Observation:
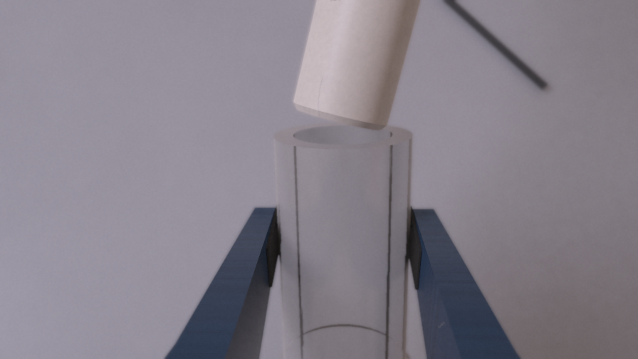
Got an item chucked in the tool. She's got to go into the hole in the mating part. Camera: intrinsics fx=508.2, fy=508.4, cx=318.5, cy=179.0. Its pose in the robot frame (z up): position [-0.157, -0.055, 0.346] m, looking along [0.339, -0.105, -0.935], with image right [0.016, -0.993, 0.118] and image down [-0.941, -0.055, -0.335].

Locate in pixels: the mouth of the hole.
[342, 134]
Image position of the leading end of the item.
[338, 119]
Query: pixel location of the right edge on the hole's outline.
[392, 133]
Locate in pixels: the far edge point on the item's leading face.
[337, 116]
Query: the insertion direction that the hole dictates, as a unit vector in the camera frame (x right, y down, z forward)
[0.02, 0.96, 0.28]
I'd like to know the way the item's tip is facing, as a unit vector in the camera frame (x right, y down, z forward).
[-0.24, 0.95, 0.19]
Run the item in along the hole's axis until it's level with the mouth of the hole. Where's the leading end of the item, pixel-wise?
[339, 145]
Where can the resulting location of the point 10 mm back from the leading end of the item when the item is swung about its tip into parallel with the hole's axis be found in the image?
[338, 54]
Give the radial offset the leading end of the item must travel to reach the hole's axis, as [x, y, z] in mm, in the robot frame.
[5.8, -1.9, -7.8]
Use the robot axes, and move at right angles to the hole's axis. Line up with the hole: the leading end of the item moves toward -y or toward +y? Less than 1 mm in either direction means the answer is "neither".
-y
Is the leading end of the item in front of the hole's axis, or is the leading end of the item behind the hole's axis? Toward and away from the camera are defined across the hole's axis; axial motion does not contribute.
In front
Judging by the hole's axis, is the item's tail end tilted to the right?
Yes
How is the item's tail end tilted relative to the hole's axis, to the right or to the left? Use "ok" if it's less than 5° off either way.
Right
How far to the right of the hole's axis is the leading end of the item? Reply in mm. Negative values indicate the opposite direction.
-1
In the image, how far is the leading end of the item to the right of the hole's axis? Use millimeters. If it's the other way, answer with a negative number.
-1
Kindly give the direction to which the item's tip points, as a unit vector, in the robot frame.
[-0.84, 0.16, -0.52]
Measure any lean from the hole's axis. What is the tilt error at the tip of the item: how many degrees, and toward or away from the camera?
5° toward the camera
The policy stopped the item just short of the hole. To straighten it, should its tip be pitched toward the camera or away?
Its tip should be pitched away from the camera.
